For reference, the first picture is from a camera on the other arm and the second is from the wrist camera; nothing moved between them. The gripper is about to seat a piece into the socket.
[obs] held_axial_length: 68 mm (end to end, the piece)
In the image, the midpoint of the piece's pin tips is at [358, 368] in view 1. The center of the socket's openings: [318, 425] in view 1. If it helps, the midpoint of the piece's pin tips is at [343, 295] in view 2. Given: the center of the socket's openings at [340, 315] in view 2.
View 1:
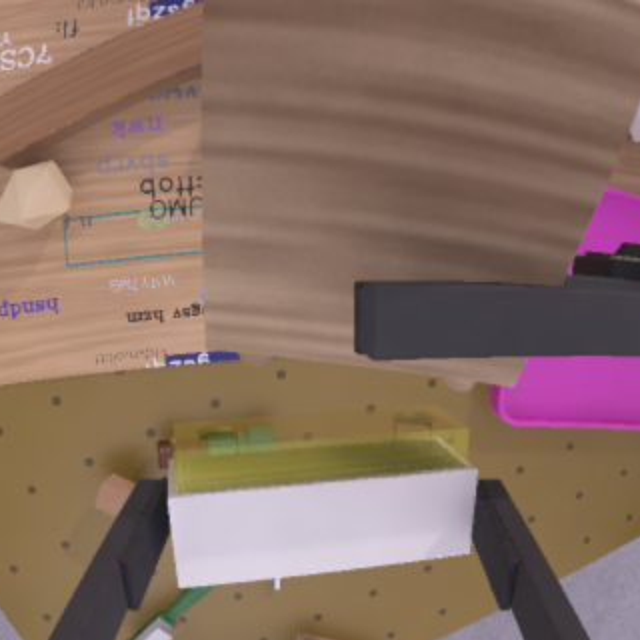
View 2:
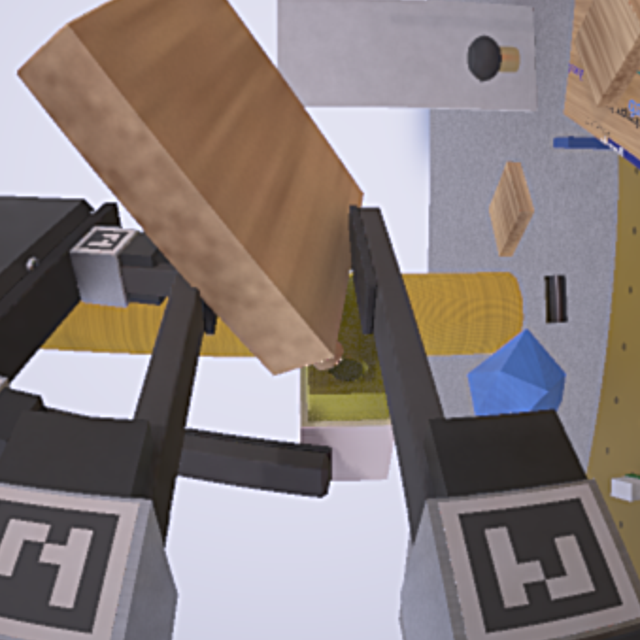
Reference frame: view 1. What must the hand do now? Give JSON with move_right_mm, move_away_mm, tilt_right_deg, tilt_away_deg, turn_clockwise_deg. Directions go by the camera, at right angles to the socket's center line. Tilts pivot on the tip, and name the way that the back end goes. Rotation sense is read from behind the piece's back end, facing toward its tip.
{"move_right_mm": -6.8, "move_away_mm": -1.3, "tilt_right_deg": -7, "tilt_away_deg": 33, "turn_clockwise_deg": -14}
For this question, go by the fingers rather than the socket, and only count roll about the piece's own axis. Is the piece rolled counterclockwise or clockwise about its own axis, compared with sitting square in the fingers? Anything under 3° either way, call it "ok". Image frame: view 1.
Clockwise
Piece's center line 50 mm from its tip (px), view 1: [418, 85]
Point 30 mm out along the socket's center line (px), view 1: [316, 248]
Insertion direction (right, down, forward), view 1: [0.01, 0.93, 0.38]
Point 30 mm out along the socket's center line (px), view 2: [346, 186]
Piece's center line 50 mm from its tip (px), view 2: [185, 87]
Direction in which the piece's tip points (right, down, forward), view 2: [0.57, 0.75, 0.34]
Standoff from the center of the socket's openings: 9.7 mm
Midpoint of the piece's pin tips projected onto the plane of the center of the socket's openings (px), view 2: [341, 334]
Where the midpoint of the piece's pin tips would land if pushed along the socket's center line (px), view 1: [357, 422]
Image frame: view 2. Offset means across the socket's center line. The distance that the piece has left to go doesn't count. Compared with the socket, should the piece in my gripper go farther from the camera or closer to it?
It should go farther from the camera.
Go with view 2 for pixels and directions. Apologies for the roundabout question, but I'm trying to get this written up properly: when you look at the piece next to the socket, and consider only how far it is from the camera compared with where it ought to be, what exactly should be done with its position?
Move it farther from the camera
